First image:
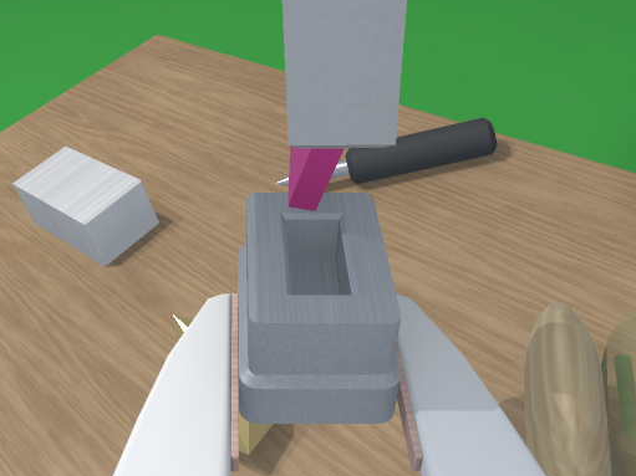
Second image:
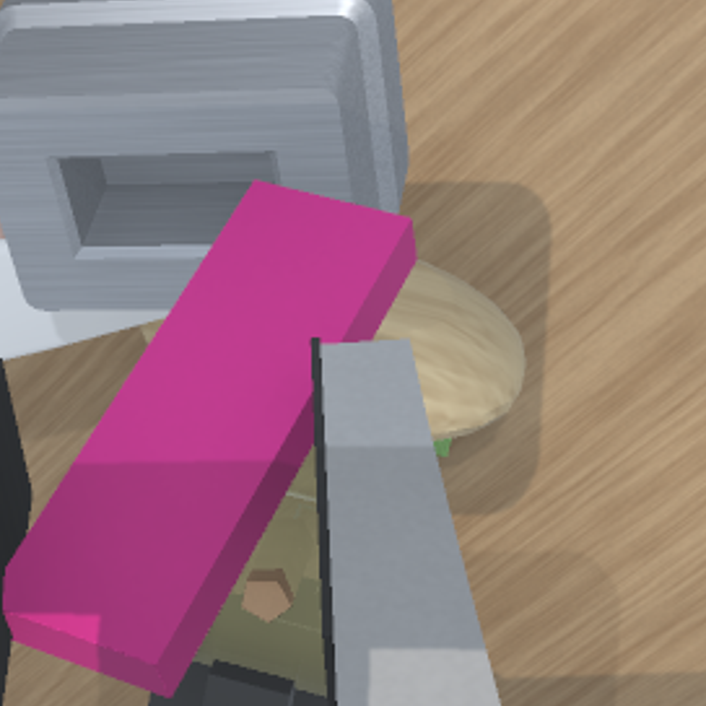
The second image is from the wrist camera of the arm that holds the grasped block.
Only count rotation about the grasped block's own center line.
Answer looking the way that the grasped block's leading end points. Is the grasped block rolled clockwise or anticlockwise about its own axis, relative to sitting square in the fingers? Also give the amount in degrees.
Anticlockwise, 6°
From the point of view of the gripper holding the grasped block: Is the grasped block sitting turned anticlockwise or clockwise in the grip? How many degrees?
Anticlockwise, 6°
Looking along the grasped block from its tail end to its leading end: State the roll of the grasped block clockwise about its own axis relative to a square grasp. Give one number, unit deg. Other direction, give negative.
-6
